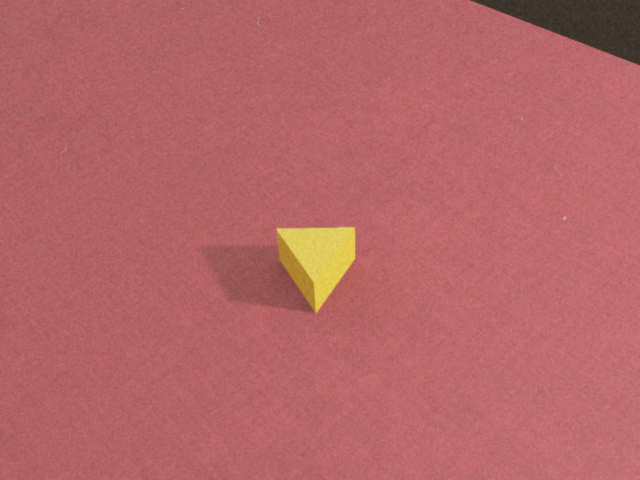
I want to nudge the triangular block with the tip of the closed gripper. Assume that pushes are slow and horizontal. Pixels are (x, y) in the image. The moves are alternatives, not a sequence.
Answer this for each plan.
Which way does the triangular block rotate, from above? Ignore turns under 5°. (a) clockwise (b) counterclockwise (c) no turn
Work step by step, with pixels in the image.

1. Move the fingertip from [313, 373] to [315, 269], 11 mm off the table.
Center of mass: [316, 261]
The line of the push goes through the center of mass.
That leaves almost no lever to turn it.
Answer: c

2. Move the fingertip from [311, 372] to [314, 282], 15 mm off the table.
Center of mass: [316, 261]
The line of the push goes through the center of mass.
That leaves almost no lever to turn it.
Answer: c

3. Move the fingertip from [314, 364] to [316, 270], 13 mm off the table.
Center of mass: [316, 261]
Looking along the push, its line passes 1 mm right of the center of mass.
That leaves almost no lever to turn it.
Answer: c

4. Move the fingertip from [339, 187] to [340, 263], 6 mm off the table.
Center of mass: [316, 261]
Looking along the push, its line passes 11 mm left of the center of mass.
Pushing on the left turns it clockwise.
Answer: a

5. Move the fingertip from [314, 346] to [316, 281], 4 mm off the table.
Center of mass: [316, 261]
The line of the push goes through the center of mass.
That leaves almost no lever to turn it.
Answer: c
